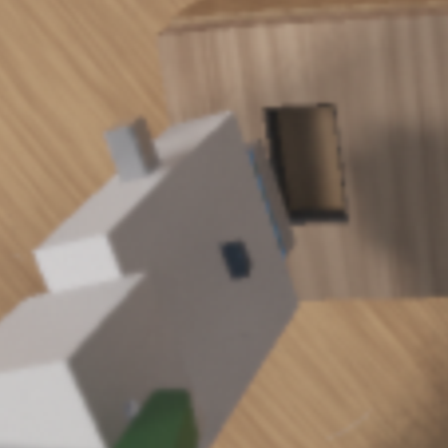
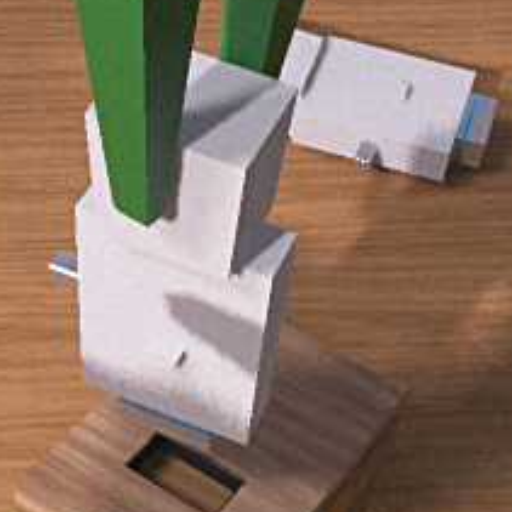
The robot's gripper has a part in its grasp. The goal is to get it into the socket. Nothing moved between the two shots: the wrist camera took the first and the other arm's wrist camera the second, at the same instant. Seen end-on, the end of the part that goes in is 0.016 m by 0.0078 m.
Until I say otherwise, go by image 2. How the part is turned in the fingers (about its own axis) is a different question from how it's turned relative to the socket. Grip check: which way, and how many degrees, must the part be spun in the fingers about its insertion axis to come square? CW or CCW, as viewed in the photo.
CW 11°
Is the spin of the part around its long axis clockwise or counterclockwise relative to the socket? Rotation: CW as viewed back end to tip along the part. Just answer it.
counterclockwise
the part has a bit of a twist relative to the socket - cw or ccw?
ccw
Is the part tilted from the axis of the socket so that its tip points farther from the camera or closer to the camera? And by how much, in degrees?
3° farther
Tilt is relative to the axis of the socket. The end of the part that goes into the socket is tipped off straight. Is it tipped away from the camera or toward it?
away
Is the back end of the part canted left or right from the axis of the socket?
left
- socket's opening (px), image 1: (306, 165)
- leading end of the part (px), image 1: (255, 195)
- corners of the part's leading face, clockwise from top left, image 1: (215, 151), (262, 140), (295, 239), (248, 248)
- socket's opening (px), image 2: (186, 472)
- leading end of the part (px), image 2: (173, 419)
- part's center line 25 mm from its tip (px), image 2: (180, 321)
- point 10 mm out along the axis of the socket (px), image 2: (191, 438)
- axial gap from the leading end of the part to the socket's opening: 16 mm
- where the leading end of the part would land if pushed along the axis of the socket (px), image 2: (166, 476)
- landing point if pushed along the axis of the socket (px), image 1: (285, 153)
